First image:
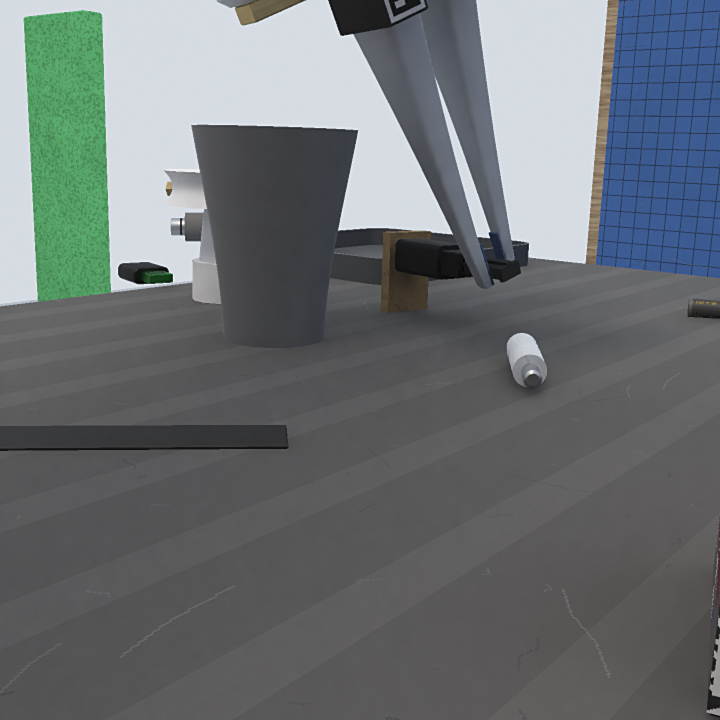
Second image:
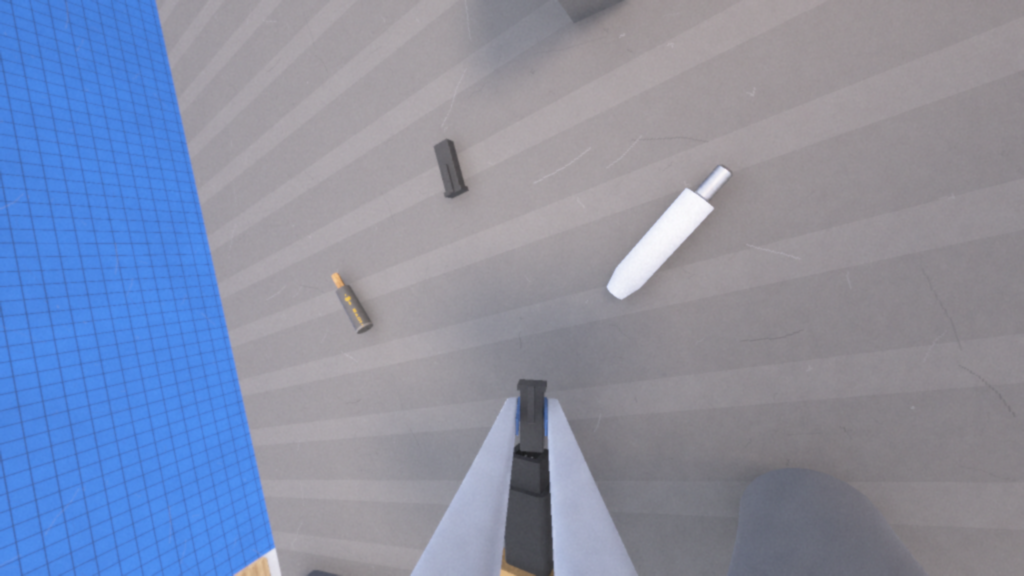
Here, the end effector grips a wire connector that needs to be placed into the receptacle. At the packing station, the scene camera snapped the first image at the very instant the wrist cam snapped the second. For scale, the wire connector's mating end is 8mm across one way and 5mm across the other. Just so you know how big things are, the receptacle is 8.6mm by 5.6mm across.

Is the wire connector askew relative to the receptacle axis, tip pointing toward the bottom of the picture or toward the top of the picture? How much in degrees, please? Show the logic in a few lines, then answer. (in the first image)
Tip at (470, 265)
20 mm back along its center line: (504, 270)
If it were straight, that would be at (506, 271)
The difference has a component of 0.4 px toward the top of the picture
At about 2.61 px/mm, that's 0.4 / 2.61 = 0.2 mm
Its back end leans asin(0.2 / 20) = 1° that way, so its tip points toward the bottom of the picture
Final answer: Down, 1 deg

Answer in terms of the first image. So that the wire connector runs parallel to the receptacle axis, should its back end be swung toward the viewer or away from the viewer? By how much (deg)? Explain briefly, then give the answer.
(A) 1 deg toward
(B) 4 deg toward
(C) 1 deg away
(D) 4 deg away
If it were straight, the wire connector would be seen about 45° from end-on
It's seen about 41° from end-on
Its back end leans 45 - 41 = 4° toward the viewer, so its tip points away from the viewer
Final answer: D

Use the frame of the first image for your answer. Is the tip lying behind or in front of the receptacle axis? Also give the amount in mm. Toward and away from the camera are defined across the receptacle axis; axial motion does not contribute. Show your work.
The first image: tip at (470, 265), receptacle at (470, 265)
The second image: tip at (532, 448), receptacle at (528, 452)
Let g be the gap along the axis, d the offset away from the first image's camera, and s the offset downward in the first image
s ≈ -0.1 mm
In the first image it looks 0.2 mm out along the axis: 0.7 g + 0.71 d = 0.2
In the second image it looks 1.3 mm across the axis (right is positive): -0.79 d + 0.62 s = 1.3
Solving: g = 2.0 mm, d = -1.7 mm
Final answer: In front, 1.7 mm

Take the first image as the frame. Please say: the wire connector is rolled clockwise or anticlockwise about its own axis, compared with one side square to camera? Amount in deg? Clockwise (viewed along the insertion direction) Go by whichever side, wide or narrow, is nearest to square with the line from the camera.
Anticlockwise, 29 deg

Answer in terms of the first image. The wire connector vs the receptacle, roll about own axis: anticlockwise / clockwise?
Anticlockwise

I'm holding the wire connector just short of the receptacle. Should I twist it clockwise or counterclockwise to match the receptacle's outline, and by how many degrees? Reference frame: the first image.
Clockwise, 19 degrees.
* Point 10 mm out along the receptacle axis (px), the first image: (487, 268)
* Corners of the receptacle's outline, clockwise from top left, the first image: (462, 258), (478, 257), (477, 271), (462, 272)
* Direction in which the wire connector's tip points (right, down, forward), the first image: [-0.56, -0.18, 0.81]
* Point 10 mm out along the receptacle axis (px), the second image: (527, 424)
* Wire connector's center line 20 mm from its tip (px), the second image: (532, 392)
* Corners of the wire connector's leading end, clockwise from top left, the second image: (521, 443), (544, 445), (543, 453), (519, 451)
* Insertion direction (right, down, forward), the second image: [0.04, 1.00, 0.06]
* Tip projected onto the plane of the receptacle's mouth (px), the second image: (532, 454)
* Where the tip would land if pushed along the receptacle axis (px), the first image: (467, 264)

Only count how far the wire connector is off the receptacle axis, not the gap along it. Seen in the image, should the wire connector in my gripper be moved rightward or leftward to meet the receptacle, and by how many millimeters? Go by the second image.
Leftward, 1.3 mm
